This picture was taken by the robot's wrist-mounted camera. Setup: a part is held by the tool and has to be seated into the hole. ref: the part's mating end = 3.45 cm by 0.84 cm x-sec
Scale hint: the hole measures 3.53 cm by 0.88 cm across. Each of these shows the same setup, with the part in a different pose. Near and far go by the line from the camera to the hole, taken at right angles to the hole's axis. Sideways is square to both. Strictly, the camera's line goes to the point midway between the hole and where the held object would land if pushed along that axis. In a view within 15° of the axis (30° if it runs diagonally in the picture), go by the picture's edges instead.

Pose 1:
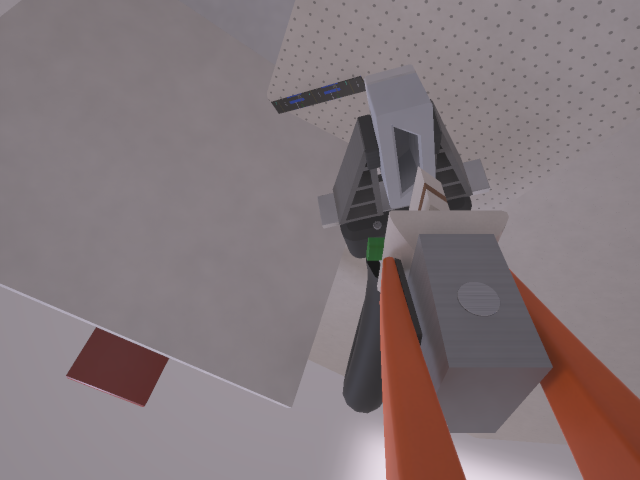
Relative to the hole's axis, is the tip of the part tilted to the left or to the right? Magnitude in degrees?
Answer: 3° right
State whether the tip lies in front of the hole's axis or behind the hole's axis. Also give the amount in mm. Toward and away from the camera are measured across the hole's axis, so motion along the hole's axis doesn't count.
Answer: 2.7 mm behind
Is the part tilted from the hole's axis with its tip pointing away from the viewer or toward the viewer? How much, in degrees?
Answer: 3° away
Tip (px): (420, 193)
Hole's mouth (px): (409, 161)
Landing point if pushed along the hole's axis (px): (410, 166)

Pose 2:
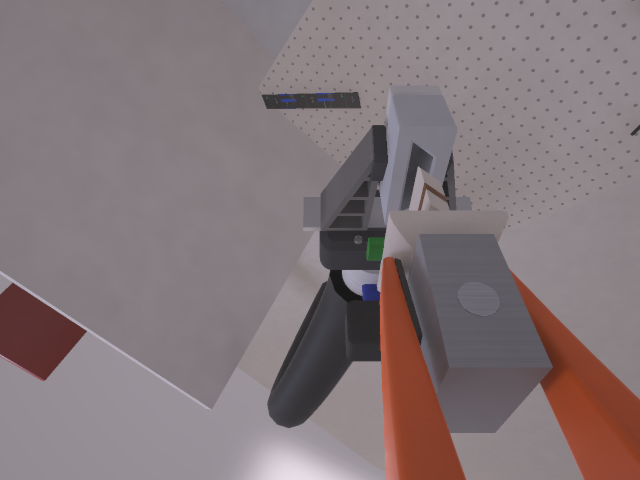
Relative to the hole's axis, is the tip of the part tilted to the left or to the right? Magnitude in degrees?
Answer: 0°
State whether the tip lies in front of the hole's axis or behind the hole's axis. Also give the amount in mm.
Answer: 0.0 mm
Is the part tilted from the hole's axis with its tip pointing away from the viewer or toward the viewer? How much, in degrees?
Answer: 0°
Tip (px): (420, 193)
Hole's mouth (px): (417, 181)
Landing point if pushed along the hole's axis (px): (417, 181)

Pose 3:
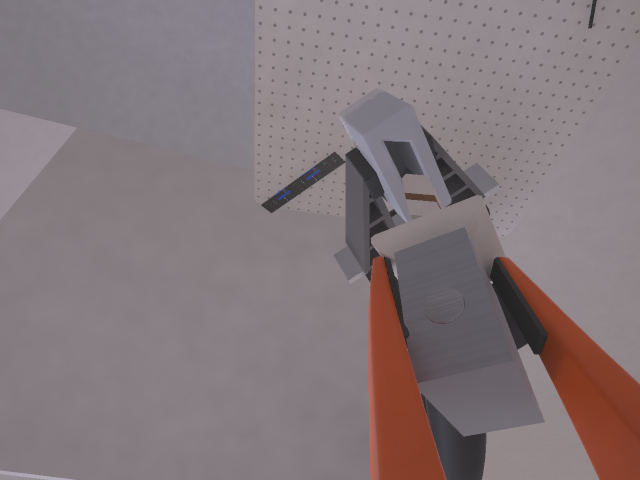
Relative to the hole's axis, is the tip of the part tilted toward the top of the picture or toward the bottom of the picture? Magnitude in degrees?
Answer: 21° up
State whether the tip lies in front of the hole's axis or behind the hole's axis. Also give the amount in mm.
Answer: 6.1 mm behind
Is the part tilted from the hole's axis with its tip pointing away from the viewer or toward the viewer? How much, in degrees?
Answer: 1° away
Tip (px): (426, 193)
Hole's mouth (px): (411, 171)
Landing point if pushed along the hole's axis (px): (415, 184)

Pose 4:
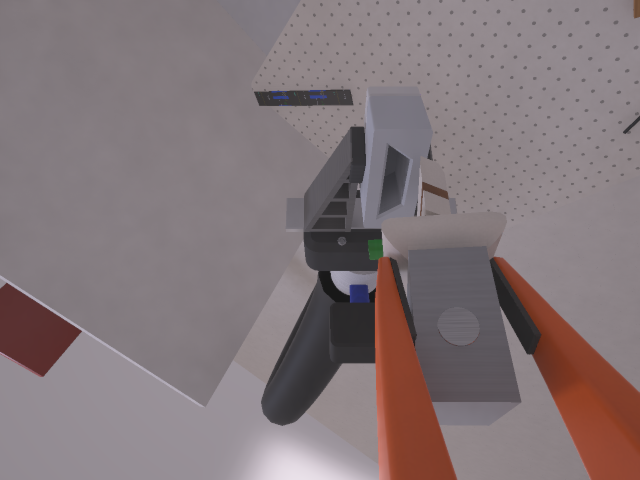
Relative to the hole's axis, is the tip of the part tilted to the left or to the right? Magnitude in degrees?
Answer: 6° right
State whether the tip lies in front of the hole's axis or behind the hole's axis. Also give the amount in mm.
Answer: 3.2 mm in front
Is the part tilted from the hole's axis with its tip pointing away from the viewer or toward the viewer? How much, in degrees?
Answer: 11° toward
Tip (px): (428, 178)
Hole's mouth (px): (394, 184)
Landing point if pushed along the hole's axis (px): (425, 169)

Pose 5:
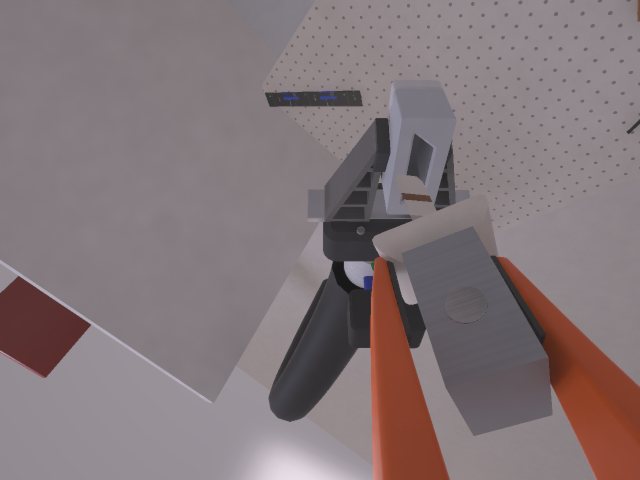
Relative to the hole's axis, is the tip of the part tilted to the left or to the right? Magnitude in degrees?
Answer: 7° left
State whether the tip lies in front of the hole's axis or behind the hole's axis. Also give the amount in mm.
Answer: 3.4 mm in front
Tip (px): (413, 194)
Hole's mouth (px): (418, 171)
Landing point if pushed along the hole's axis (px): (407, 167)
